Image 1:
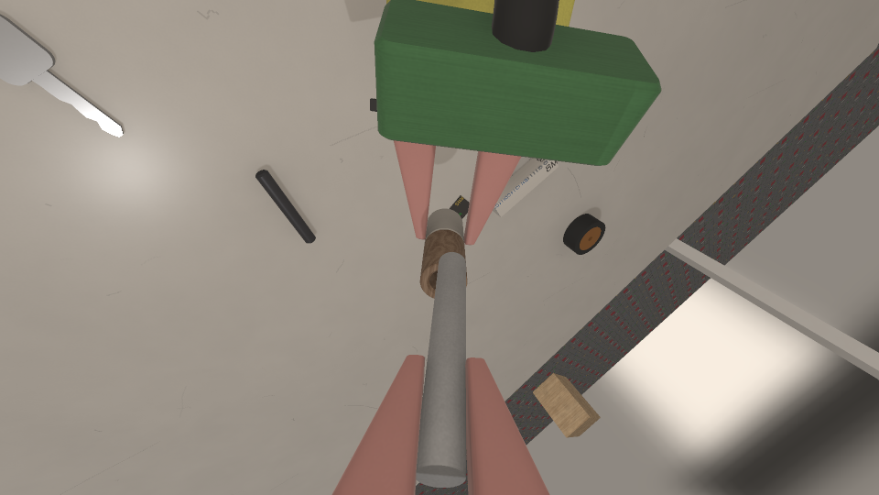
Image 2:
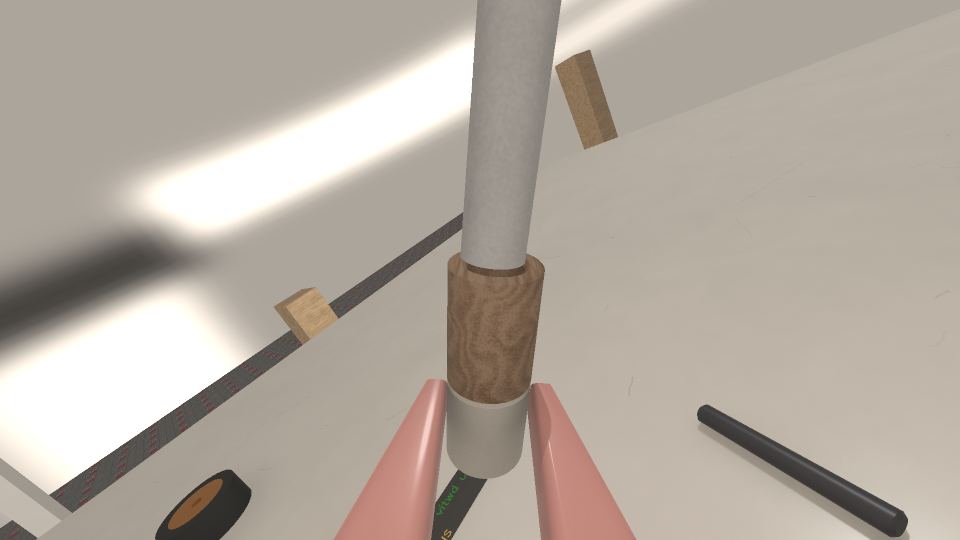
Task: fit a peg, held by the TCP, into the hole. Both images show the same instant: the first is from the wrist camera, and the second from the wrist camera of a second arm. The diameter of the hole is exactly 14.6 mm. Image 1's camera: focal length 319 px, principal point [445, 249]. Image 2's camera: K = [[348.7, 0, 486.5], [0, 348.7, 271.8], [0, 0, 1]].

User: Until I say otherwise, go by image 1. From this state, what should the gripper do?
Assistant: Swing the peg's rear end 3° to the right, pivoting on its leading end. Move the peg 4 mm to the left and 18 mm away from the viewer. Then push it straight in.
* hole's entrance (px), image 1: [443, 282]
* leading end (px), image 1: [452, 263]
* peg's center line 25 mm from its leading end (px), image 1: [450, 301]
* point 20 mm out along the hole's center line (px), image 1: [443, 310]
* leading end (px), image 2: [492, 257]
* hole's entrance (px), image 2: [496, 263]
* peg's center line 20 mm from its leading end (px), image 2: [504, 147]
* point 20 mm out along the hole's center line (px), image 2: [501, 181]
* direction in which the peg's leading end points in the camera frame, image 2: [-0.09, 0.93, 0.37]
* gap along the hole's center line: 8 mm
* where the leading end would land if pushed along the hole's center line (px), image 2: [490, 296]
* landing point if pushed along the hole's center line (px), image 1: [452, 253]

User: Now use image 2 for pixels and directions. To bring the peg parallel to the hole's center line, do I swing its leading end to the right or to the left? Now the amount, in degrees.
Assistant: 2° right
